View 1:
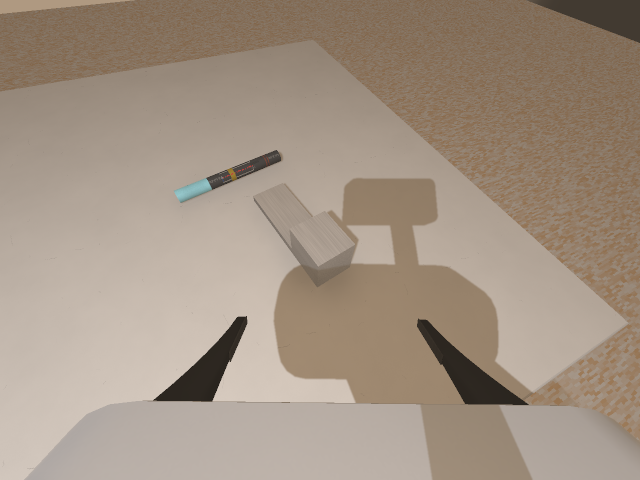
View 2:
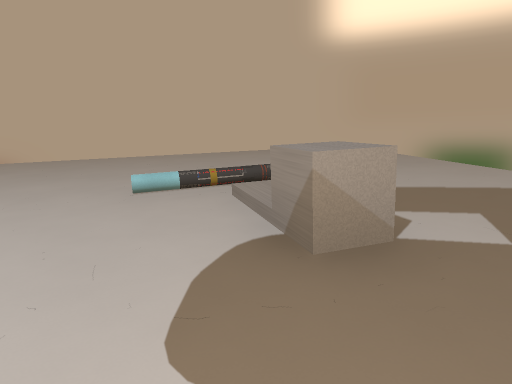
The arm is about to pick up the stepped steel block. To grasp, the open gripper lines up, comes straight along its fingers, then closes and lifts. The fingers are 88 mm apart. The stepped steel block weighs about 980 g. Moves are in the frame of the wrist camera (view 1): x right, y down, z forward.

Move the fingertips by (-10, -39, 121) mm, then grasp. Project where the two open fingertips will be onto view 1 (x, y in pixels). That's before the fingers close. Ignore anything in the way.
(270, 242) and (361, 243)

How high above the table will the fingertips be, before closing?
34 mm

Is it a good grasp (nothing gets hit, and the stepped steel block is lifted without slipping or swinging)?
No.
